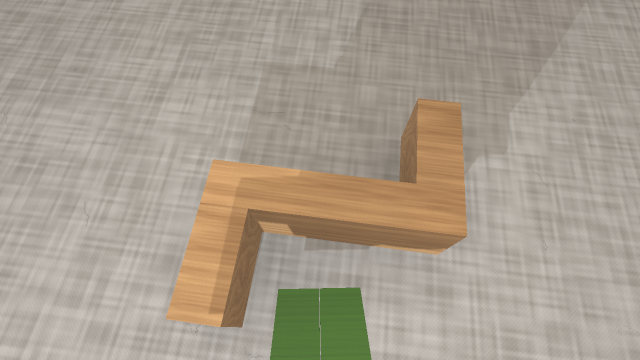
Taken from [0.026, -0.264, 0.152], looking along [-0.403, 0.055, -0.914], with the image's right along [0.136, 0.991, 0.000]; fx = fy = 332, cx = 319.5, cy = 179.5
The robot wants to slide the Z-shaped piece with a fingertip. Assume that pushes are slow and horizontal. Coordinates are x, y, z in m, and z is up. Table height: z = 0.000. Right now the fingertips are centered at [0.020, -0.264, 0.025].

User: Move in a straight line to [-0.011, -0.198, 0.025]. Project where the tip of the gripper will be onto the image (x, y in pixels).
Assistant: [470, 205]

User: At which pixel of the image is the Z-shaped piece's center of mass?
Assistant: [332, 210]

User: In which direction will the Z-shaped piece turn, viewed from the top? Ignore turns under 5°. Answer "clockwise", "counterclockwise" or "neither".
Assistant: counterclockwise

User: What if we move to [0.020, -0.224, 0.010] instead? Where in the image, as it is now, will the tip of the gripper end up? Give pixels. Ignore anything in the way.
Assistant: [415, 297]

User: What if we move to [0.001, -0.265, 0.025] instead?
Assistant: [309, 257]

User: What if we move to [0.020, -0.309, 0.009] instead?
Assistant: [205, 328]

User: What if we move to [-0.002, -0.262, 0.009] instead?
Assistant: [315, 258]

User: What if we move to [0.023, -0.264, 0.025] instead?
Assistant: [320, 319]

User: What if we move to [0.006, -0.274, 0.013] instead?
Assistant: [289, 278]

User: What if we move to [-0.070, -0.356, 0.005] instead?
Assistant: [114, 148]
